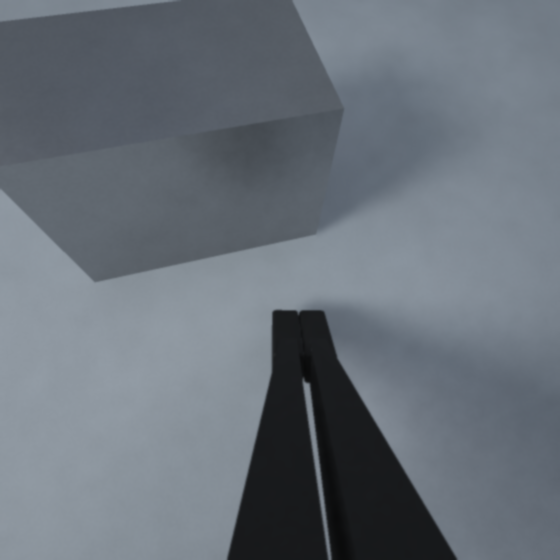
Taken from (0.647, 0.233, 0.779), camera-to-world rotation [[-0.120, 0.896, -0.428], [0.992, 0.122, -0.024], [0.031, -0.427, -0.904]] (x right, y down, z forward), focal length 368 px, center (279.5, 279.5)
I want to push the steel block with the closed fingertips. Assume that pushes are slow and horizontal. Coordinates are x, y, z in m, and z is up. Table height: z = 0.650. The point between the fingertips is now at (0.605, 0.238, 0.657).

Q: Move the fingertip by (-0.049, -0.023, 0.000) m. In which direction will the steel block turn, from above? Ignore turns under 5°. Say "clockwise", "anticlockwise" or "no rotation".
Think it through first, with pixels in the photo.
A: The push goes from (297, 322) to (254, 202).
In the photo, it goes mostly up.
The center of mass is at (183, 146). Projected to the push's height, it's at (194, 189).
The push's line passes right of the center of mass.
Pushing up, right of the center of mass, turns it counterclockwise.
Answer: anticlockwise

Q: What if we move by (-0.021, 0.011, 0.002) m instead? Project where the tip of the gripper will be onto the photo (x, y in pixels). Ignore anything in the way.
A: (333, 270)

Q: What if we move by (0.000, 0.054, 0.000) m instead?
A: (453, 342)

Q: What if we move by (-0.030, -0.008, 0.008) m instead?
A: (287, 233)
